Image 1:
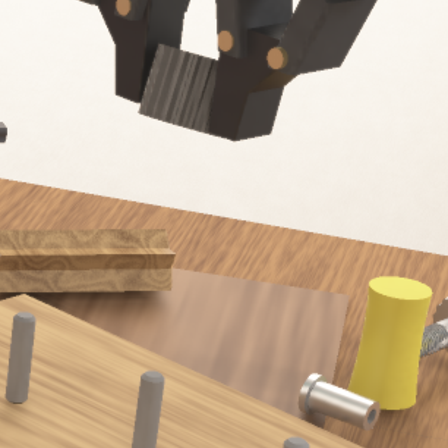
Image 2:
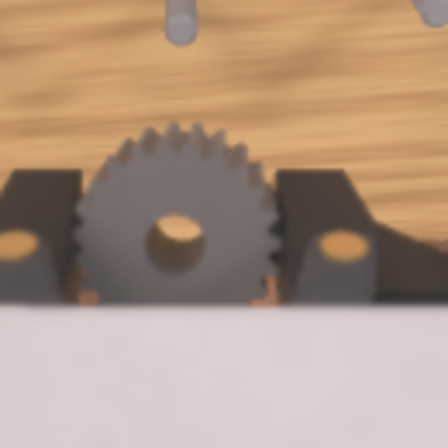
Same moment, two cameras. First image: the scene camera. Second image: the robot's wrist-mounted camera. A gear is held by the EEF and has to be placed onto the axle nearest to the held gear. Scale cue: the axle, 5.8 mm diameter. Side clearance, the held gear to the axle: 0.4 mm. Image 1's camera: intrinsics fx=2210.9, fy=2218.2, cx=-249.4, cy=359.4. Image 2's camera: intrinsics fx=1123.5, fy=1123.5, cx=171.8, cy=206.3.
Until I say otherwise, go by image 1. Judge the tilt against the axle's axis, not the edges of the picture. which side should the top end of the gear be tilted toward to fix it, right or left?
left

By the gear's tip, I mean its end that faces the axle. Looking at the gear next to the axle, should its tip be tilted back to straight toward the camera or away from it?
Its tip should be tilted back away from the camera.

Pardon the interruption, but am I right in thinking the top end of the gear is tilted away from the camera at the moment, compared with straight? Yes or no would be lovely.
Yes

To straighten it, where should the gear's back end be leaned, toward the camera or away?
It should be leaned toward the camera.
